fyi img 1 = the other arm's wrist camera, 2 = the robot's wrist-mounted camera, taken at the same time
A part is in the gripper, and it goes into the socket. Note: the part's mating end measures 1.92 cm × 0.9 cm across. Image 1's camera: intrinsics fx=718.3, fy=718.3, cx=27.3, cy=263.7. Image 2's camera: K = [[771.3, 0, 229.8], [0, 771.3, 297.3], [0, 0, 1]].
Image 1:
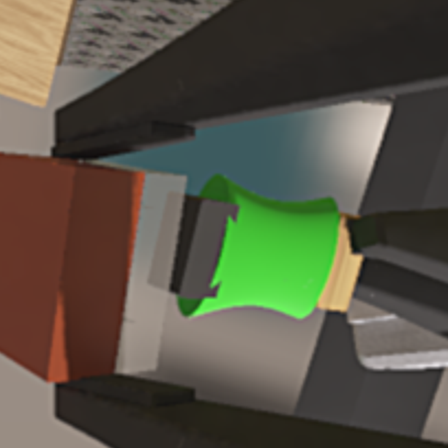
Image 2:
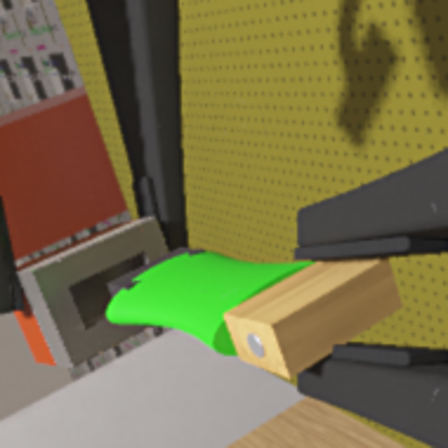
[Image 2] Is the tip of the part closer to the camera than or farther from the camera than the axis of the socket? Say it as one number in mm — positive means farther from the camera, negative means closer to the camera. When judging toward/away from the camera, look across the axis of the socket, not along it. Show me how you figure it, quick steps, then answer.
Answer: Image 2: tip at [150, 283], socket at [115, 289]
Image 1: tip at [173, 243], socket at [126, 260]
Let g be the gap along the axis, d the offset away from image 2's camera, and s the offset downward in image 2
s ≈ -1.1 mm
In image 2 it looks 7.6 mm out along the axis: 0.42 g + 0.91 d + 0.01 s = 7.6
In image 1 it looks 9.0 mm out along the axis: 0.74 g - 0.09 d - 0.66 s = 9.0
Solving: g = 11.5 mm, d = 3.0 mm
Answer: 3.0
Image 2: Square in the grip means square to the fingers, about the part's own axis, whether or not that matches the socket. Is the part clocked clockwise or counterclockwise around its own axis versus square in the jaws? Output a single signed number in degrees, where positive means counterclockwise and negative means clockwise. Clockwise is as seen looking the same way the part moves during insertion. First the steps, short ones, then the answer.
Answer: Across its tip, its midline runs from [143, 265] to [157, 300]
Square in the fingers, that would run from [151, 264] to [149, 302]
So it's rolled about 26° counterclockwise
Answer: 26
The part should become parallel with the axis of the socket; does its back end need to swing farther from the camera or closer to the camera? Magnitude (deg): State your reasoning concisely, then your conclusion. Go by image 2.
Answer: Tip at [150, 283]
50 mm back along its center line: [278, 305]
If it were straight, that would be at [288, 276]
The difference has a component of 10.4 px closer to the camera
At about 4.74 px/mm, that's 10.4 / 4.74 = 2.2 mm
Its back end leans asin(2.2 / 50) = 3° that way, so its tip points farther from the camera
Answer: farther, 3 deg
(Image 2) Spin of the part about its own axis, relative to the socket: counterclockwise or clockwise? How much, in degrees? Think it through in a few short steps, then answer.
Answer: Across its tip, its midline runs from [143, 265] to [157, 300]
Matched to the socket, that would run from [143, 265] to [156, 300]
So it's rolled about 2° counterclockwise
Answer: counterclockwise, 2 deg
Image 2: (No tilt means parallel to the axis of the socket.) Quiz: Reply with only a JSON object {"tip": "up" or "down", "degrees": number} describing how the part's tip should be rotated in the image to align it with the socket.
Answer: {"tip": "down", "degrees": 5}
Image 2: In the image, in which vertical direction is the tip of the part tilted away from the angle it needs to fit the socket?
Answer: Up
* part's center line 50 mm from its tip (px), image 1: [309, 257]
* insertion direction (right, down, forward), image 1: [-0.83, 0.01, -0.56]
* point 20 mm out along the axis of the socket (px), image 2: [156, 288]
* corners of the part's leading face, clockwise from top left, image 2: [107, 283], [177, 249], [190, 283], [122, 318]
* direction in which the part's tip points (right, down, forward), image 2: [-0.52, -0.09, 0.85]
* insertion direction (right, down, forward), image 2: [-0.55, 0.01, 0.83]
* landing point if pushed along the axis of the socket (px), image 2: [127, 284]
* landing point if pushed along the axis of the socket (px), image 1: [129, 243]
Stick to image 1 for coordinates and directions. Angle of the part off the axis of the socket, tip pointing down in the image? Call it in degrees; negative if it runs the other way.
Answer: -3
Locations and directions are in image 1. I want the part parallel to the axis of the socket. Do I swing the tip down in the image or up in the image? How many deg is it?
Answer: down, 3 deg
